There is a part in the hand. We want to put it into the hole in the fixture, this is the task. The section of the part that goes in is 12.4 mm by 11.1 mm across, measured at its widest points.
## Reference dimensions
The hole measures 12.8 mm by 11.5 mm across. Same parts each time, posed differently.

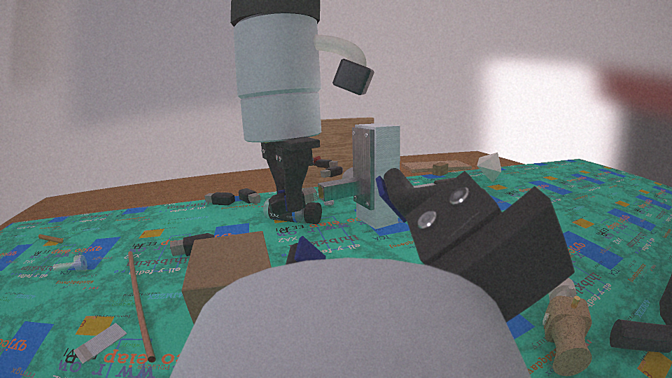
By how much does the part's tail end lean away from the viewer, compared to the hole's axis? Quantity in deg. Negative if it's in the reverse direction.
2.4
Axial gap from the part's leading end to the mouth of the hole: 7.1 mm

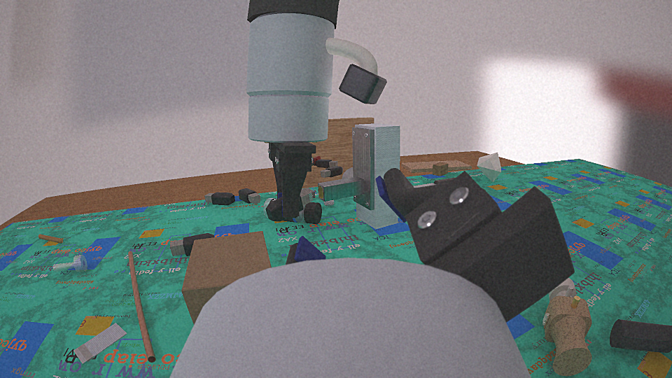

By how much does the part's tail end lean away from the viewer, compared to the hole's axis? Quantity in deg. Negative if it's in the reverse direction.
-11.3
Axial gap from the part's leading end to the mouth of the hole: 13.4 mm

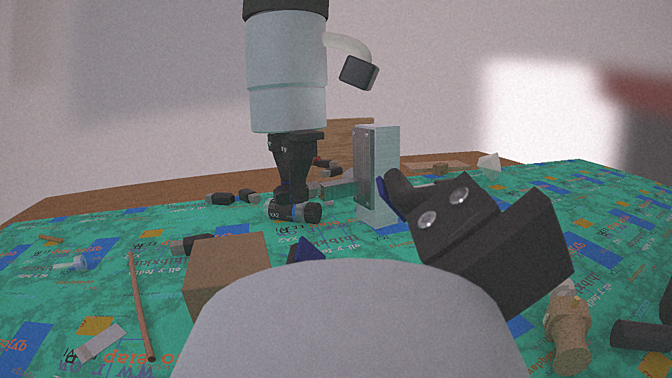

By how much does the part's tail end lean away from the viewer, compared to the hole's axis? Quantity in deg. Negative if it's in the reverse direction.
1.5
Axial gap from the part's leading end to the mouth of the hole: 0.4 mm

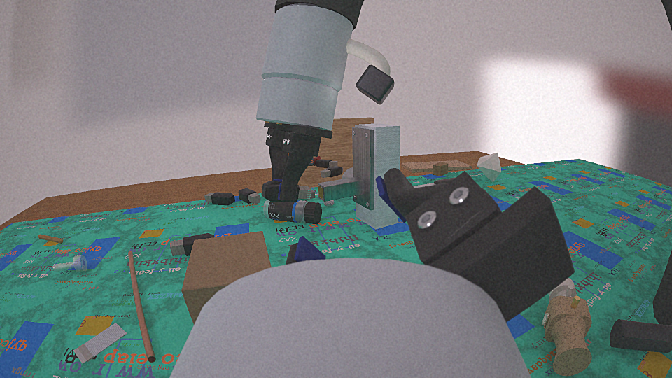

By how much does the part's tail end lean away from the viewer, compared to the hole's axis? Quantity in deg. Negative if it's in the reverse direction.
-8.4
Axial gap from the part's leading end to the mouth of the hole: 13.3 mm

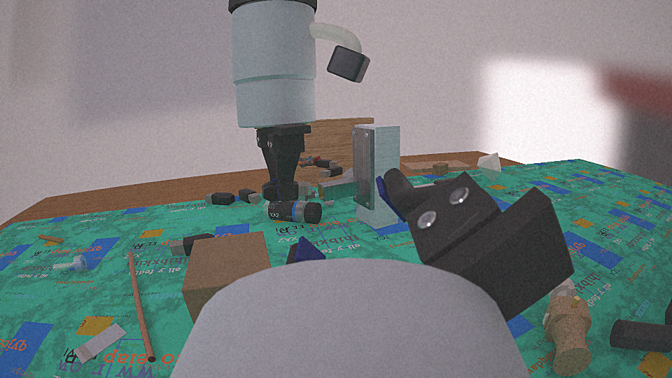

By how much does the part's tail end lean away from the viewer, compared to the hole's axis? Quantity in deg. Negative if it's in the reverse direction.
1.5
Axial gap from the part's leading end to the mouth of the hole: 12.3 mm

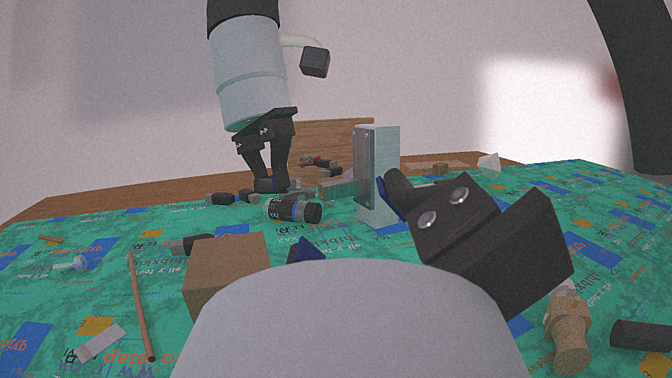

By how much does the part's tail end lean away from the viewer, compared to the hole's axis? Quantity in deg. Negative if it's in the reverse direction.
25.8
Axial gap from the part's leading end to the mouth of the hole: 19.7 mm

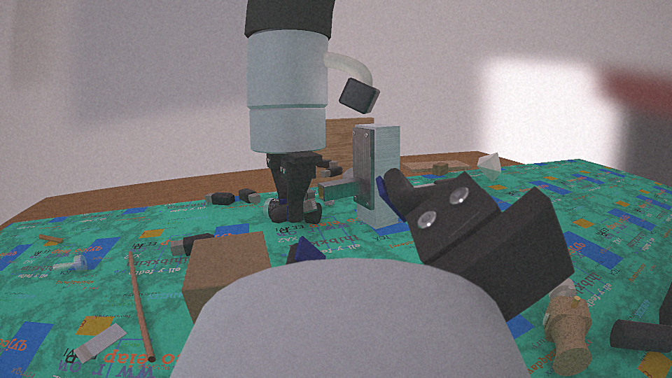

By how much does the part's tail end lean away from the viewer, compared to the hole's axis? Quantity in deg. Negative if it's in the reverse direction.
16.6
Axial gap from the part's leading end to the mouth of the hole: 7.4 mm

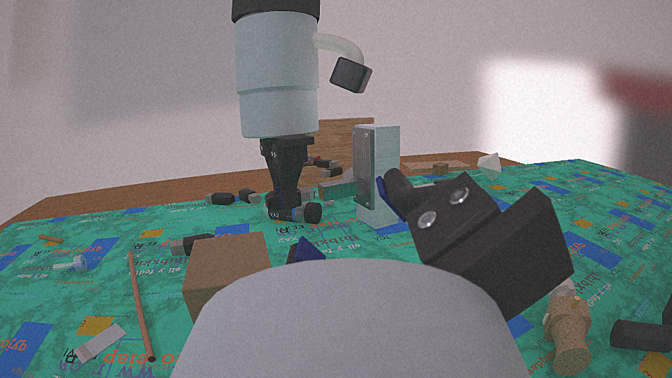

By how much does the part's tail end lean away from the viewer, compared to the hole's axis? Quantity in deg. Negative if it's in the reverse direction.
0.0
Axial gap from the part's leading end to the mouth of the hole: 9.8 mm
